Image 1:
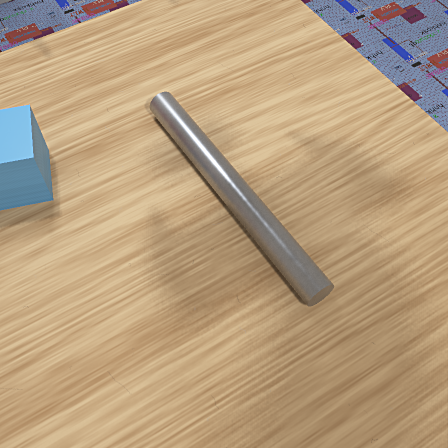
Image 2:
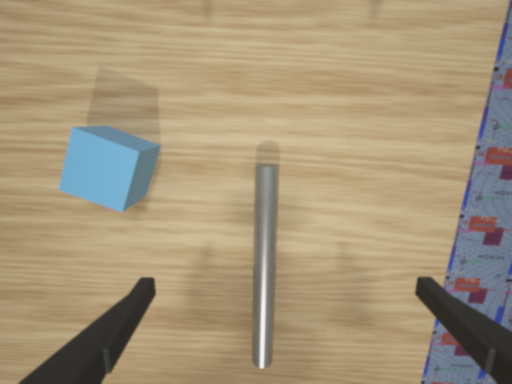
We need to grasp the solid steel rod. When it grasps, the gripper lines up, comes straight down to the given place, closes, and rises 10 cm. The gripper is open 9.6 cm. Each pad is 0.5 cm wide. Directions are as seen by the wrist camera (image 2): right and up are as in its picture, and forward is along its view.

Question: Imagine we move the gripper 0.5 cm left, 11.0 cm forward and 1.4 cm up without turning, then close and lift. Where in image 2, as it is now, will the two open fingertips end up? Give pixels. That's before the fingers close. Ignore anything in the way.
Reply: (200, 219) and (328, 218)

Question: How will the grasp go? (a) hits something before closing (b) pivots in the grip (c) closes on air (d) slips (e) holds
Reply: d

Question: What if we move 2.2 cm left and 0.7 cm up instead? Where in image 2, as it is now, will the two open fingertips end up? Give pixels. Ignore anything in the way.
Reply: (95, 267) and (354, 267)

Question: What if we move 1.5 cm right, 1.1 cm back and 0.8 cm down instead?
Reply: (191, 319) and (479, 319)

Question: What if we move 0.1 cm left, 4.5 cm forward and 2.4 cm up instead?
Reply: (183, 212) and (367, 212)

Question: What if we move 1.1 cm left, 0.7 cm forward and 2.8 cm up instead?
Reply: (134, 209) and (377, 208)

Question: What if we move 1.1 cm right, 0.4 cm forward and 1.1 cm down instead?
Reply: (187, 309) and (436, 309)

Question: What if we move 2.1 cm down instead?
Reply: (155, 343) and (415, 342)

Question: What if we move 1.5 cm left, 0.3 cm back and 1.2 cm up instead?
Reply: (111, 254) and (379, 253)
